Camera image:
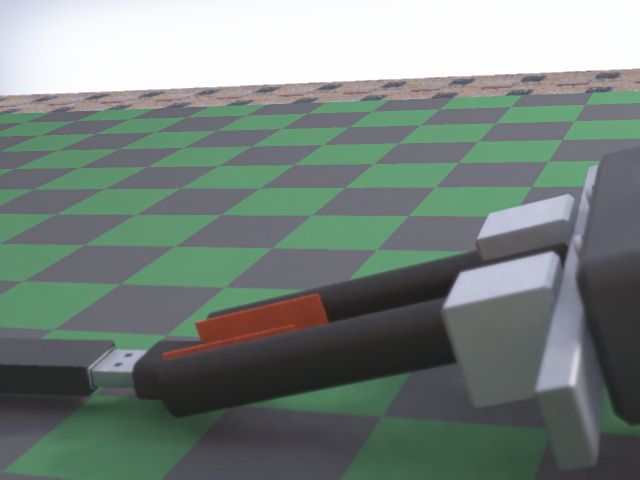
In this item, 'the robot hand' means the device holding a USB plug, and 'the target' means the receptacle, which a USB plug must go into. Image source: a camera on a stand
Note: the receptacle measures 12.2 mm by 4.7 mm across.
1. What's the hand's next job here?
It's lined up and straight, so guide it straight in.
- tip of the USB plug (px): (103, 367)
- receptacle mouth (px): (103, 367)
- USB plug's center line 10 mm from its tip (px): (141, 369)
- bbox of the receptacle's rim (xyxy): [89, 348, 116, 388]
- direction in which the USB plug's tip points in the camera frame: [-0.95, 0.01, 0.30]
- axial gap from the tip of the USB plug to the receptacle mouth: 0.2 mm
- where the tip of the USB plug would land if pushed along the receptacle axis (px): (103, 367)
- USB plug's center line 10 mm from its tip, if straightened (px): (141, 368)
